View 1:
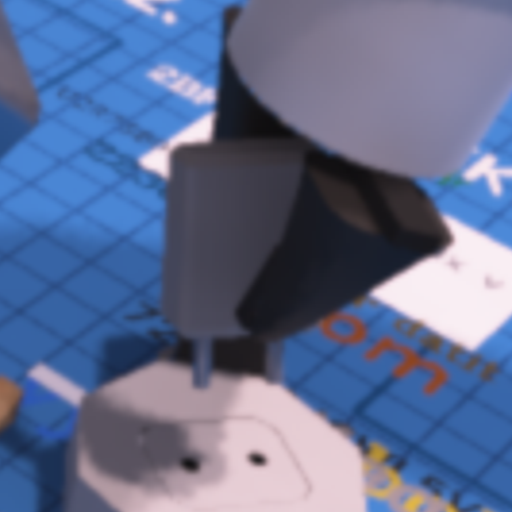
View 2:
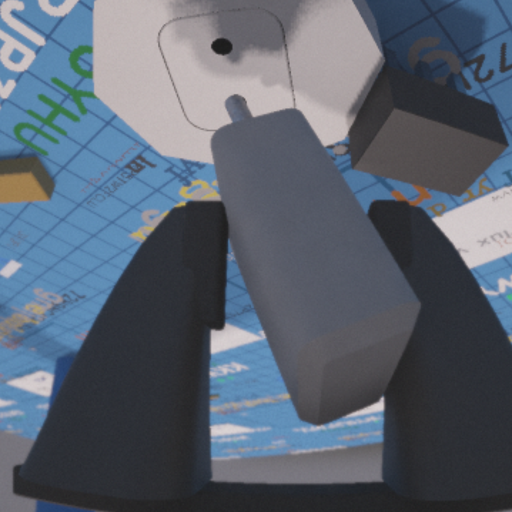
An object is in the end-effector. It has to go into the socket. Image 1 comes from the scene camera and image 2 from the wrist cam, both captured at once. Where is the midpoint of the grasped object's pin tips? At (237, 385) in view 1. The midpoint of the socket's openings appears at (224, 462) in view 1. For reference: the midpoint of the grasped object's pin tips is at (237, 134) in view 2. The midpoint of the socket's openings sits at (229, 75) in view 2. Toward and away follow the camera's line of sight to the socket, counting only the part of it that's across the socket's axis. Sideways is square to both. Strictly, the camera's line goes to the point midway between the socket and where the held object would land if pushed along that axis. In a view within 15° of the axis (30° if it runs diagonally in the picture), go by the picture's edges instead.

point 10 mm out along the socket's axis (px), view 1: (233, 433)
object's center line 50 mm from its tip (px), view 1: (248, 195)
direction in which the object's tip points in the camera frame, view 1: [0.00, 0.97, 0.26]
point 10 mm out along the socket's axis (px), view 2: (225, 100)
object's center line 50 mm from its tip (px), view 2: (326, 321)
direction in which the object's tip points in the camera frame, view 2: [-0.36, -0.73, 0.59]
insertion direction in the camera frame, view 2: [0.01, -0.82, 0.57]
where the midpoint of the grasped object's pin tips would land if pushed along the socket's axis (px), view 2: (244, 72)
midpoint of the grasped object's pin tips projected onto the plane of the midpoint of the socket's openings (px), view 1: (215, 451)
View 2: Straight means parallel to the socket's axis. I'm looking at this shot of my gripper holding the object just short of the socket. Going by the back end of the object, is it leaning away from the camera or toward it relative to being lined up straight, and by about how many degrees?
Toward the camera, 8°
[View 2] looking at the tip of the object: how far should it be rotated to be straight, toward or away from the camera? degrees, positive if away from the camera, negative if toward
-8°
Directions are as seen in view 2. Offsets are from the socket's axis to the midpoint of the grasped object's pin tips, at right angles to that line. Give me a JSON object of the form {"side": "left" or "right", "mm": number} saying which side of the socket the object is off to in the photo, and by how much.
{"side": "right", "mm": 4}
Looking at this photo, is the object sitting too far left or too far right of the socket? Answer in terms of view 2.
It's sitting too far right.
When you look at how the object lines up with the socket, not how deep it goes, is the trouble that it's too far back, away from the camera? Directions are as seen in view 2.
No
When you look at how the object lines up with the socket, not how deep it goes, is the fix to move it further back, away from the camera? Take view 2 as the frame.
Yes
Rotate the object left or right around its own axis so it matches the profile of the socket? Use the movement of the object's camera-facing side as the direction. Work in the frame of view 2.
left
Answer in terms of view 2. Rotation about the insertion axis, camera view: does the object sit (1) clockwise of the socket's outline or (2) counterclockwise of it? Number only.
1
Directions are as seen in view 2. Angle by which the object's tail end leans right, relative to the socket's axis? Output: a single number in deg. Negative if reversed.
20
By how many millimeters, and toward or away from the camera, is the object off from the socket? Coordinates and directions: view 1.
3 mm away from the camera.
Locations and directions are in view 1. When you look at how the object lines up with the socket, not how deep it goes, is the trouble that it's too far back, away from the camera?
Yes
